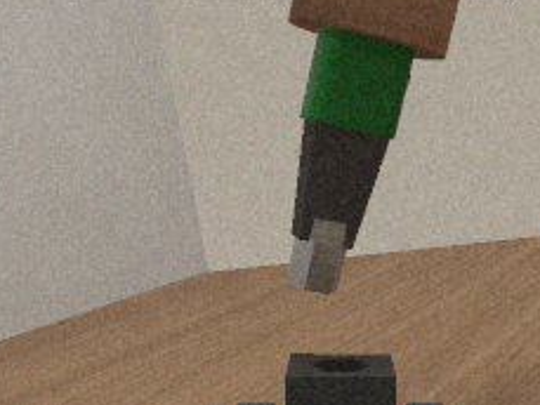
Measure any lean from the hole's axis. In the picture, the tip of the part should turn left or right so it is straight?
right

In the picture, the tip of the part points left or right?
left

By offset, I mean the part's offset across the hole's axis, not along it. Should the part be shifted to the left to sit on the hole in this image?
No
